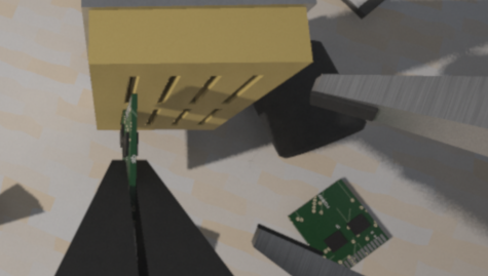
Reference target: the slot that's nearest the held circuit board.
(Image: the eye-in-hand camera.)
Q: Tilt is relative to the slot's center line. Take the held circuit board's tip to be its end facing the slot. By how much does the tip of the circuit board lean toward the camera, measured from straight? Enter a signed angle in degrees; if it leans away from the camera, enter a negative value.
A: 4°
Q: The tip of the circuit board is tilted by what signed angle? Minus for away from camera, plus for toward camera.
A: +4°
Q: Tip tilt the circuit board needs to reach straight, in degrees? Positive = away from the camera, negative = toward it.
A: +4°
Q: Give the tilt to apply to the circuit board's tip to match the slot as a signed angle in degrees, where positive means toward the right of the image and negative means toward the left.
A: -2°
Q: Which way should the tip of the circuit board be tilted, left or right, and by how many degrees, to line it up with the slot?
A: Left, 2 degrees
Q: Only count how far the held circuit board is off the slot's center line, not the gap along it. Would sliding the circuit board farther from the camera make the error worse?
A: No
